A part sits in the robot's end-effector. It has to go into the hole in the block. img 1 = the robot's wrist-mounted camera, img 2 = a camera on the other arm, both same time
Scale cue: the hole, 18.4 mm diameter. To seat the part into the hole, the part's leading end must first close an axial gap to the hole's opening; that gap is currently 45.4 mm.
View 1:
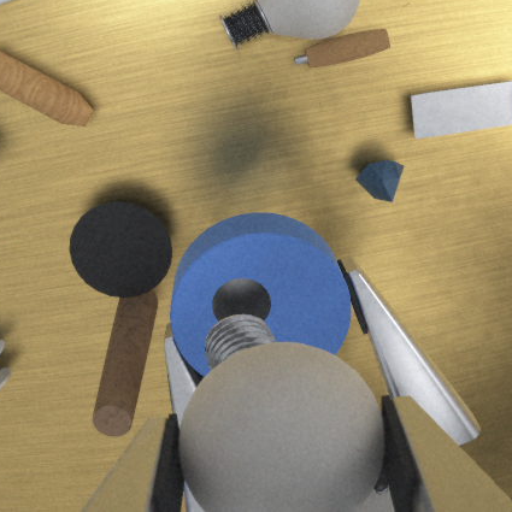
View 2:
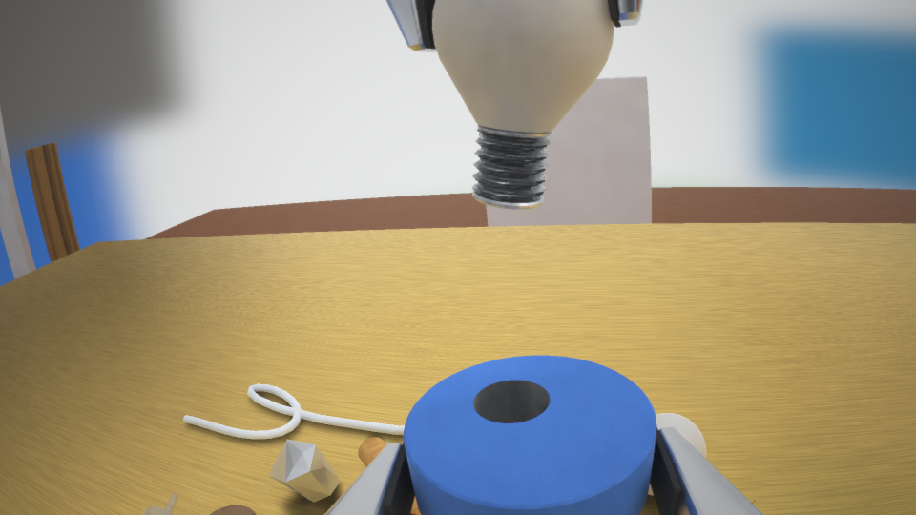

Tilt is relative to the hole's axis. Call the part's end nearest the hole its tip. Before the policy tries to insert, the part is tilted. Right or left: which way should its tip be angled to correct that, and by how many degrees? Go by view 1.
Right, 11 degrees
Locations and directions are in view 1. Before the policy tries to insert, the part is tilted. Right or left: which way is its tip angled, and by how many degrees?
Left, 11 degrees
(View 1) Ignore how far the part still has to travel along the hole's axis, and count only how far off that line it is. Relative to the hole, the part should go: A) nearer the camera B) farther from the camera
B
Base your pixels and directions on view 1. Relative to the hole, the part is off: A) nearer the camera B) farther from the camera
A
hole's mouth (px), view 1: [241, 305]
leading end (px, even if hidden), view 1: [237, 343]
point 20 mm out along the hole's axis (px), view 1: [244, 337]
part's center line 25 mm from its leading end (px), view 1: [263, 401]
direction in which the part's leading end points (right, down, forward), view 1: [-0.15, -0.27, 0.95]
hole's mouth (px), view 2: [511, 400]
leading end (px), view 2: [507, 199]
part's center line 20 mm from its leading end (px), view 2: [515, 112]
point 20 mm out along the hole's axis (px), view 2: [506, 325]
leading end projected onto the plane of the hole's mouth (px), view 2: [520, 371]
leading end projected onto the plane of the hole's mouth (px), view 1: [232, 266]
